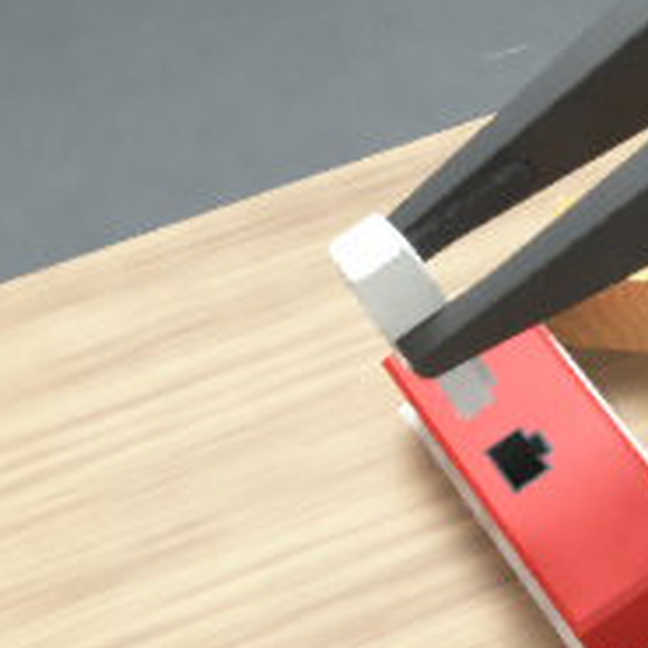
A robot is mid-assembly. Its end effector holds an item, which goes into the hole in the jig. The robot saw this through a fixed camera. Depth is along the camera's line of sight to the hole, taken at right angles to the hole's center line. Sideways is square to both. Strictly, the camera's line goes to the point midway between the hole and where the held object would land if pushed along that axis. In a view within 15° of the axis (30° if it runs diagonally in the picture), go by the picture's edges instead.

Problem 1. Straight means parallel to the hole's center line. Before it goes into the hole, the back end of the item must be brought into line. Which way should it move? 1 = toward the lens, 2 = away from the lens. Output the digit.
1
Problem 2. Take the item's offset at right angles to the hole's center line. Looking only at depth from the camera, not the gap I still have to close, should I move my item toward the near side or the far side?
Toward the near side.
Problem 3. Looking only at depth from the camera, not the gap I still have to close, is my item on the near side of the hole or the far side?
It's on the far side.
